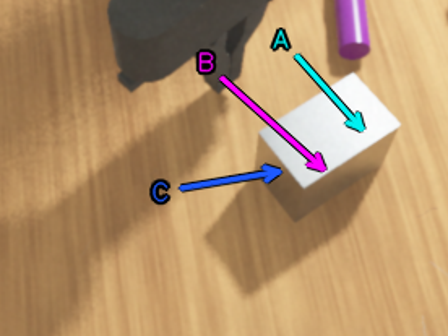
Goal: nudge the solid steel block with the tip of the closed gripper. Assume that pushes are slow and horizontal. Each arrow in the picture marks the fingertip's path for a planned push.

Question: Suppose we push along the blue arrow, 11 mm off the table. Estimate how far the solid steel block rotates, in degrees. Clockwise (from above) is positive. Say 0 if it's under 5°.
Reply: 0
